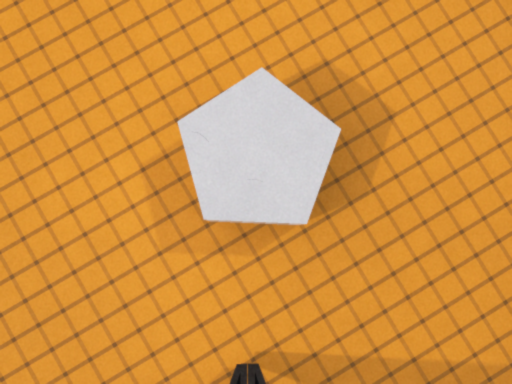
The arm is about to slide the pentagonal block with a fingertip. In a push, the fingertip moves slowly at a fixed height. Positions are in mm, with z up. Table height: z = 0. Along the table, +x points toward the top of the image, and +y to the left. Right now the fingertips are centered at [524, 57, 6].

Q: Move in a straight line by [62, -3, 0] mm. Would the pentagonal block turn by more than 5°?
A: No.

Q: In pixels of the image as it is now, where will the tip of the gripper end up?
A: [258, 184]
